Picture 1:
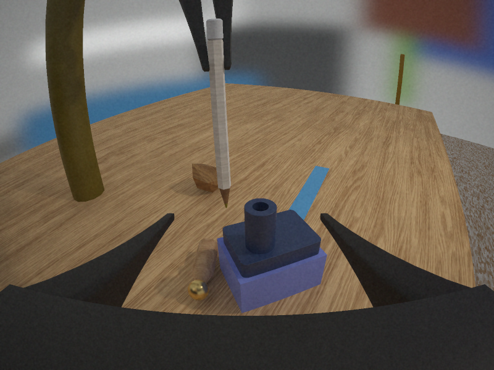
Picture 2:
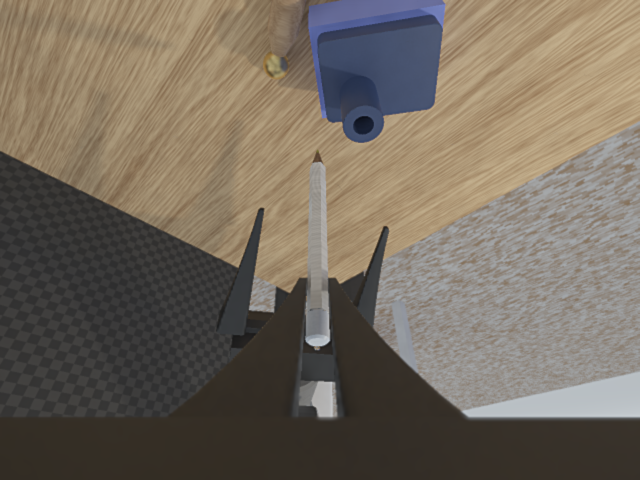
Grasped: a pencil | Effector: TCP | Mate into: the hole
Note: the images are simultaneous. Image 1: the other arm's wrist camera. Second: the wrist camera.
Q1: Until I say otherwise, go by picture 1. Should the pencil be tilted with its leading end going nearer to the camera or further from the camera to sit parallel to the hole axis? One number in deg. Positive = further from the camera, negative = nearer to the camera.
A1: 0
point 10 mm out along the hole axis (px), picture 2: [365, 134]
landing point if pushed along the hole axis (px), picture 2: [317, 140]
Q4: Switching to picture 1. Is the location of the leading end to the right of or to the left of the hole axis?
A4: left
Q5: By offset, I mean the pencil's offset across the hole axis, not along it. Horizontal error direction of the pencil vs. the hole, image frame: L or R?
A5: L
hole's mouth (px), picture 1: [260, 206]
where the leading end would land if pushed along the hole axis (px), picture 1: [227, 219]
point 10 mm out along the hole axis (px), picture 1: [260, 195]
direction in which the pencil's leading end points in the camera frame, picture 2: [0.00, -0.76, 0.65]
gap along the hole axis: 10.6 mm
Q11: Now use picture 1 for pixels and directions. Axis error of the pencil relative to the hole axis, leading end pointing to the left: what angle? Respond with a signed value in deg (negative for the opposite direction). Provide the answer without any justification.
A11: -1
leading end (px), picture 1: [226, 207]
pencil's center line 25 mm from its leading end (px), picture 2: [317, 175]
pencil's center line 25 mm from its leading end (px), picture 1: [223, 177]
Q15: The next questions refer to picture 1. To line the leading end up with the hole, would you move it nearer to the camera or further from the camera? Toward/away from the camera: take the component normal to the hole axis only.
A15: further
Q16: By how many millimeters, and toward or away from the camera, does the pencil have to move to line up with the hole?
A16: 16.7 mm away from the camera.
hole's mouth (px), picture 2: [363, 125]
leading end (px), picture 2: [317, 150]
